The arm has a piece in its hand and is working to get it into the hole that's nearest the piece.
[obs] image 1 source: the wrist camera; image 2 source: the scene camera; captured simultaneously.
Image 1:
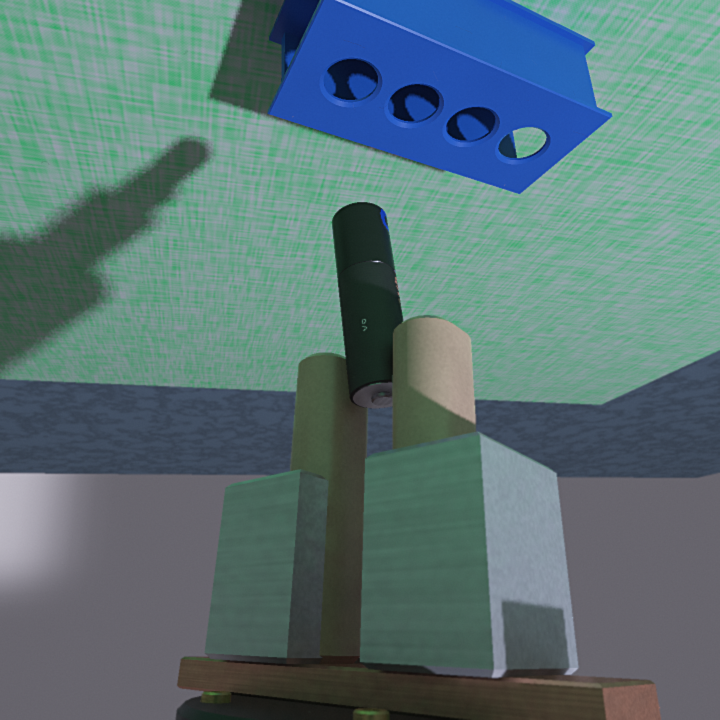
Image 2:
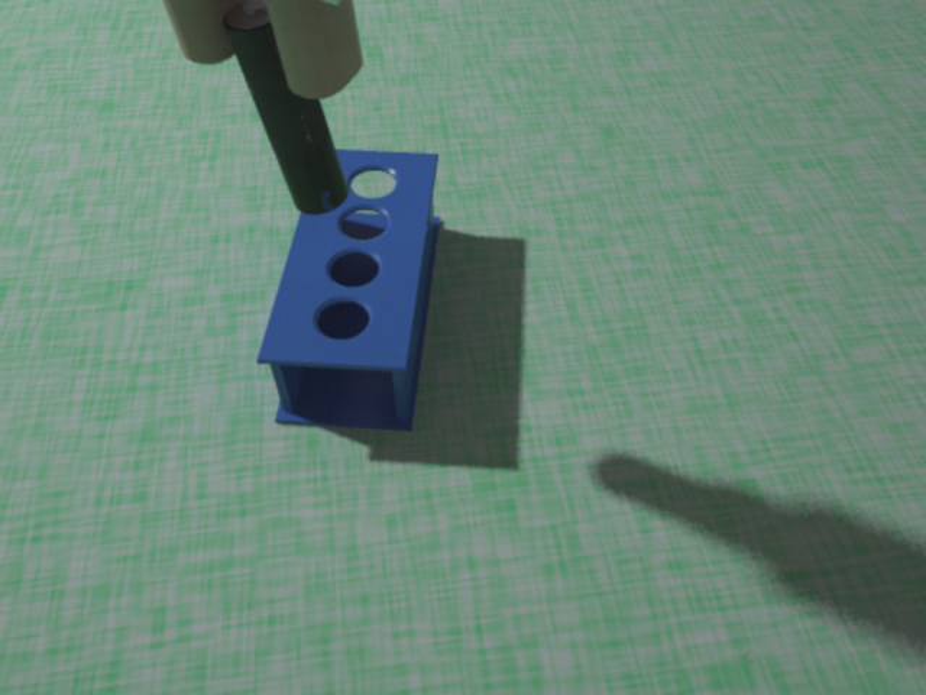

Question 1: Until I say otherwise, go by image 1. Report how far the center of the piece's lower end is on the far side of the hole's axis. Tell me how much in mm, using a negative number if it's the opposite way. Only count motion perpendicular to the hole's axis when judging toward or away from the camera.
-0.1
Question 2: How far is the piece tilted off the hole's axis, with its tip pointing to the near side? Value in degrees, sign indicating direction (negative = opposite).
-8
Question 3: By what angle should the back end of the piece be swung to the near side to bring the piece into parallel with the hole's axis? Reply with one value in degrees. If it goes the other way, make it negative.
-8
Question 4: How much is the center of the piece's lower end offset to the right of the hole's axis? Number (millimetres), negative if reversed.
0.6
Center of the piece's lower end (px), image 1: x=359, y=220
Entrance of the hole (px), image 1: x=351, y=83
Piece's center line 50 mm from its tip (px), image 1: x=382, y=396
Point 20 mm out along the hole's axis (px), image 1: x=353, y=140
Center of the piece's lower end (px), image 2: x=321, y=197
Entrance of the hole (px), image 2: x=343, y=317
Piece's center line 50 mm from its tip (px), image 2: x=255, y=11
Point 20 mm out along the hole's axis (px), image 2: x=334, y=270
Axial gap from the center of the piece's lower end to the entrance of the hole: 45.8 mm
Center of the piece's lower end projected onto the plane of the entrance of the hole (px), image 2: x=342, y=316
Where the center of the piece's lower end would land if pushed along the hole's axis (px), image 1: x=353, y=83
